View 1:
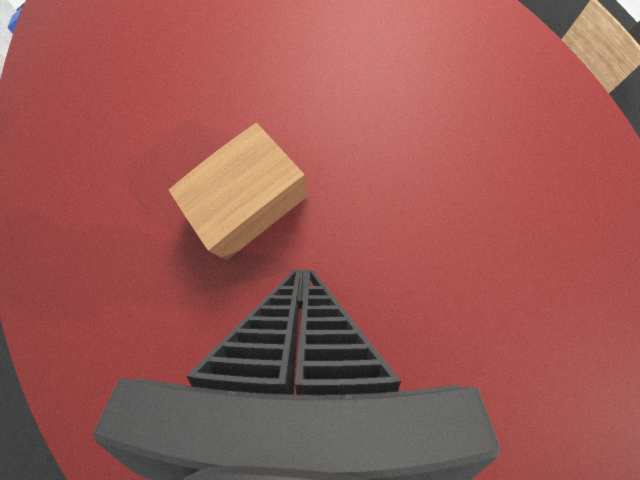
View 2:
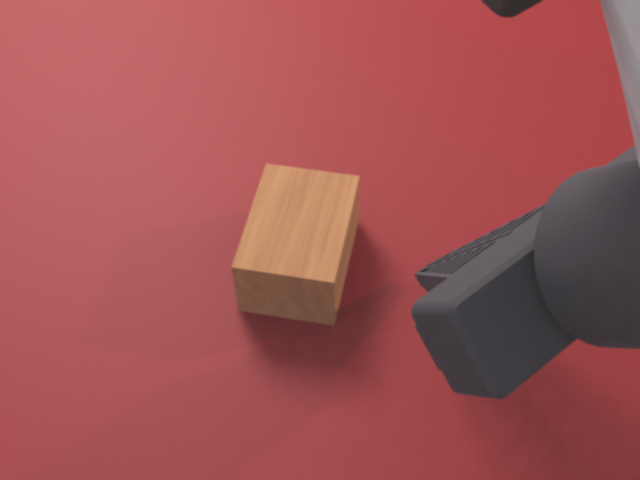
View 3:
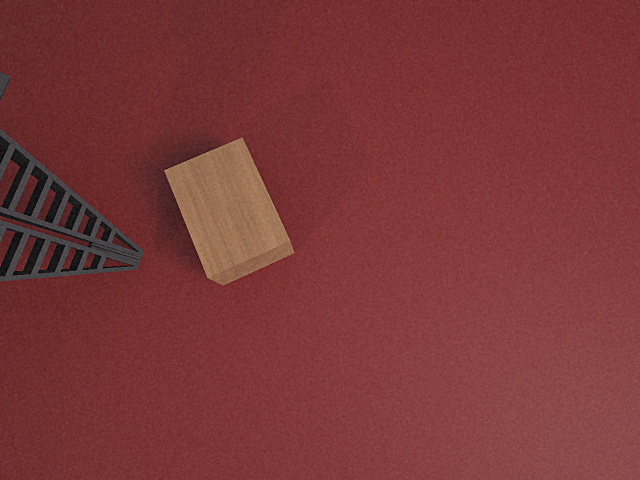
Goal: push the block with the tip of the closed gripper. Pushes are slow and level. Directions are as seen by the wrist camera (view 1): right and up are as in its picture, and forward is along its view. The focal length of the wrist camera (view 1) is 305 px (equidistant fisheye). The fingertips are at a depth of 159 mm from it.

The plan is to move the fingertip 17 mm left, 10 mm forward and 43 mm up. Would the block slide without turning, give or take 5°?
No

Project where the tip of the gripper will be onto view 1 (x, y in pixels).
(273, 195)

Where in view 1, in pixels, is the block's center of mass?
(239, 192)
